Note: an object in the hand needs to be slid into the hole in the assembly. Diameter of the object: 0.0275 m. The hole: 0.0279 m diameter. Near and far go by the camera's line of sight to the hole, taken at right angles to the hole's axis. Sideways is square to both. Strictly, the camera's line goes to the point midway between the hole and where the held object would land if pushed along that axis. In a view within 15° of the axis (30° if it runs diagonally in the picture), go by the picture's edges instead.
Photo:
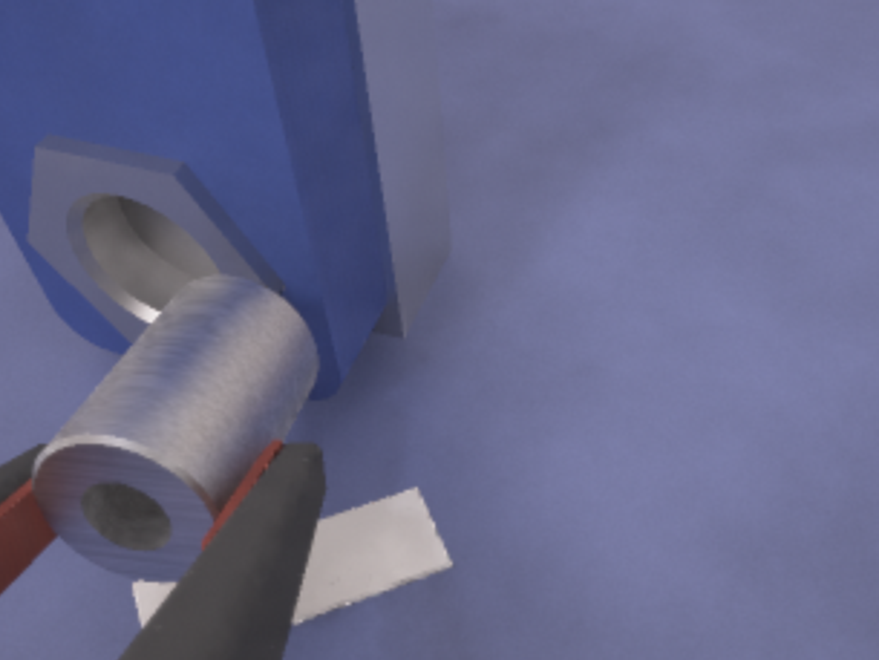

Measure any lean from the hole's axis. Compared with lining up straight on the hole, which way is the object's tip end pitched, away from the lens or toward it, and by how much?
Away from the lens, 17°
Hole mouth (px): [148, 268]
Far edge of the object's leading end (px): [205, 392]
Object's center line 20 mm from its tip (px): [198, 412]
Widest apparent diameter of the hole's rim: 167 px
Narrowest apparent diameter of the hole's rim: 86 px
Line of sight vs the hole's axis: 55°
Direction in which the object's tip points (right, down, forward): [0.13, -0.67, 0.73]
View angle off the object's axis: 39°
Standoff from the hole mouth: 11.1 mm
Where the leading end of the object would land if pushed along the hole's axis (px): [270, 305]
